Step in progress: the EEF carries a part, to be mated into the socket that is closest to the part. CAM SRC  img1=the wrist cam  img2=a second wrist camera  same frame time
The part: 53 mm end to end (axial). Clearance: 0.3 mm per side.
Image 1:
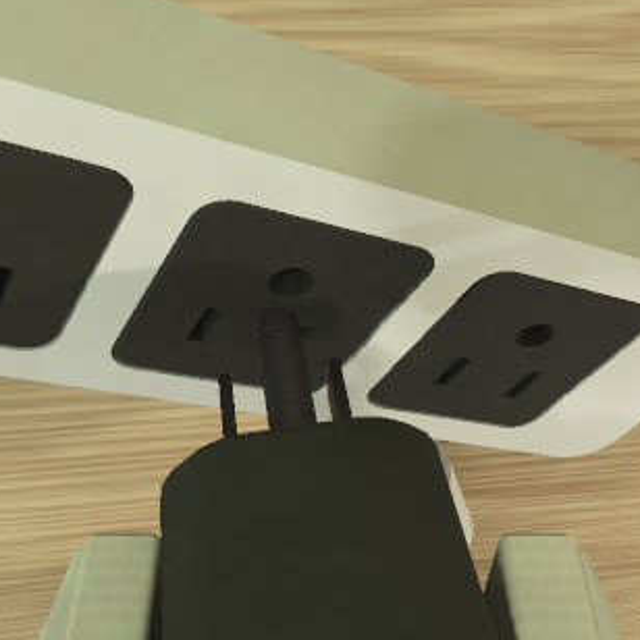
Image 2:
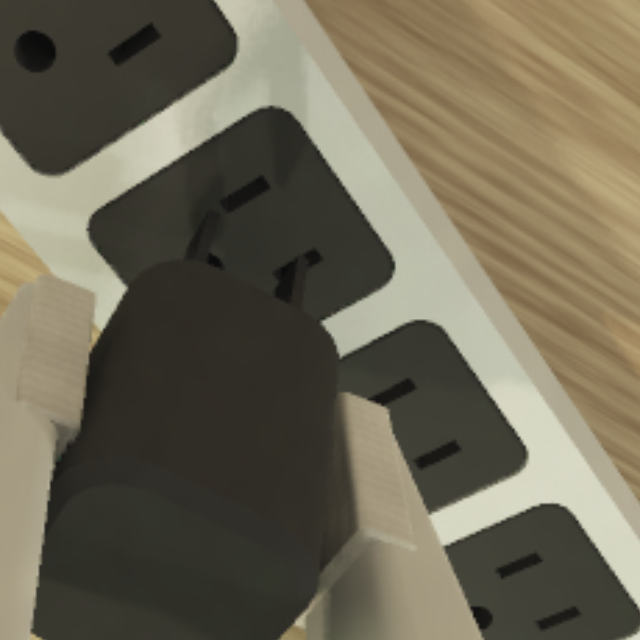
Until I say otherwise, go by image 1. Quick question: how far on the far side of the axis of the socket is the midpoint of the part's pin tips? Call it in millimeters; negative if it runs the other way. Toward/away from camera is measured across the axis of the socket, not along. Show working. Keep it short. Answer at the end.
Image 1: tip at x=278, y=353, socket at x=269, y=310
Image 2: tip at x=230, y=278, socket at x=239, y=249
Let g be the gap along the axis, d the offset away from image 1's camera, and s the offset to the right in image 1
s ≈ 0.5 mm
In image 1 it looks 4.8 mm out along the axis: 0.82 g + 0.58 d = 4.8
In image 2 it looks 3.9 mm out along the axis: 0.46 g - 0.83 d - 0.31 s = 3.9
Solving: g = 6.7 mm, d = -1.2 mm
So: -1.2
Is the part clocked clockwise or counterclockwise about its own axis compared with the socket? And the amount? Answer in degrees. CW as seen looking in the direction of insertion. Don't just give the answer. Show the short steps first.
Across its tip, its midline runs from x=216, y=361 to x=338, y=344
Matched to the socket, that would run from x=221, y=341 to x=331, y=364
So it's rolled about 28° counterclockwise
So: 28° counterclockwise
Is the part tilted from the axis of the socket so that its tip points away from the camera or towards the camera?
Away
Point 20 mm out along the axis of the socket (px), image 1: x=286, y=468
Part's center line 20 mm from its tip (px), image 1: x=303, y=516
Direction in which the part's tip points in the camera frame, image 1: [-0.16, -0.59, 0.79]
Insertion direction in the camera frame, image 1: [-0.13, -0.68, 0.72]
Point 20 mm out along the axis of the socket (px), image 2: x=231, y=326
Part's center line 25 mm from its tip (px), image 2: x=199, y=401
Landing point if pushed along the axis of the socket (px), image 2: x=233, y=254
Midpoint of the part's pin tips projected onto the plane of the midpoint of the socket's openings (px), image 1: x=272, y=304
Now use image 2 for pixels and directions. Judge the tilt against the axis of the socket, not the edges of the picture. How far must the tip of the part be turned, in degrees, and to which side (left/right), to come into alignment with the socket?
4 degrees, left
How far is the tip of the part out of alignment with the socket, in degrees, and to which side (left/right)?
4 degrees, right
